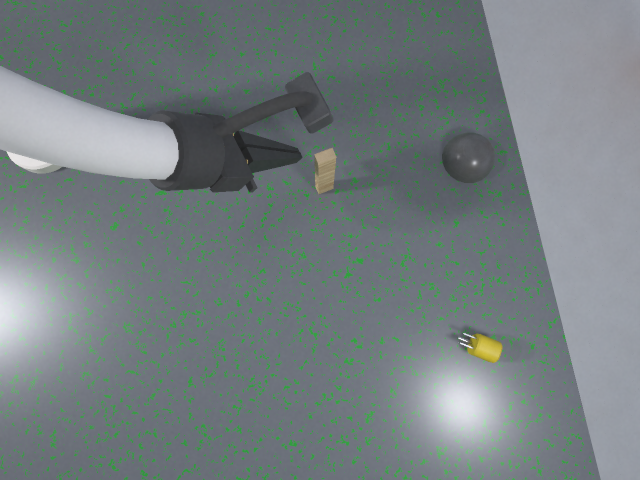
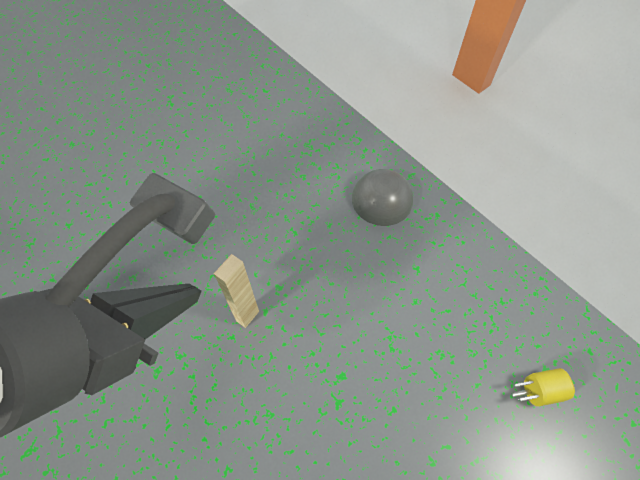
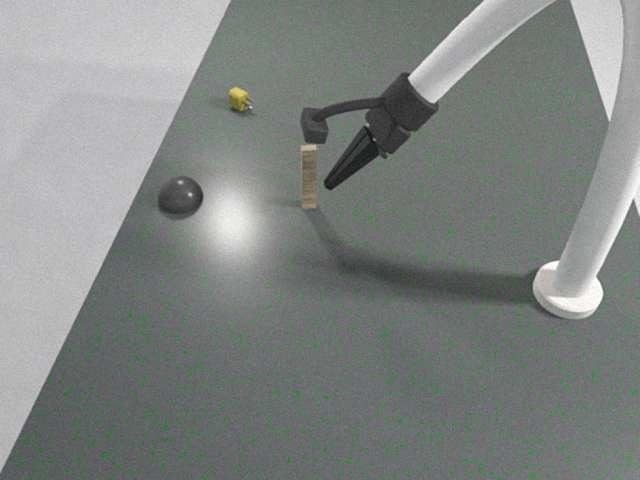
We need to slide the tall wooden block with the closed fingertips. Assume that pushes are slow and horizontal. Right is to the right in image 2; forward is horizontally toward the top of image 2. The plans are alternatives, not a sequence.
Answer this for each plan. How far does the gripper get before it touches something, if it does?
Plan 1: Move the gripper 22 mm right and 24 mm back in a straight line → All the way
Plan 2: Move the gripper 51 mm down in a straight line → All the way
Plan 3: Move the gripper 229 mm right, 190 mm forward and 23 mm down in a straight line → About 39 mm
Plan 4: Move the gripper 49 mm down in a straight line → All the way
